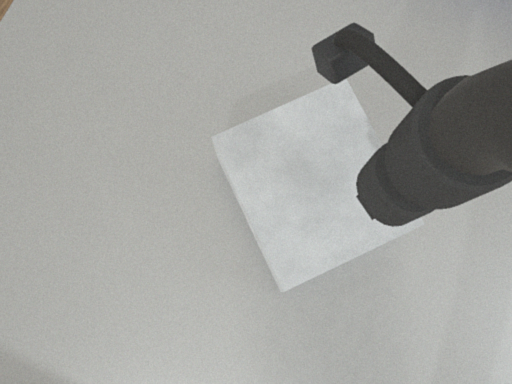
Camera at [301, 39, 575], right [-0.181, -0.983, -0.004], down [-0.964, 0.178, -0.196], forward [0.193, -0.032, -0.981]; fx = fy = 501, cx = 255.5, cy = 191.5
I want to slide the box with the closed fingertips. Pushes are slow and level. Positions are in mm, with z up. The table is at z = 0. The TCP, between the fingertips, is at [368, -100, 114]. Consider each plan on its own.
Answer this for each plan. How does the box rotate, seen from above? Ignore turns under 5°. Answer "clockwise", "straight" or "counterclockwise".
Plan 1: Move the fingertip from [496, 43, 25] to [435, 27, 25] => counterclockwise
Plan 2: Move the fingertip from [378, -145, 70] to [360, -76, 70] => clockwise
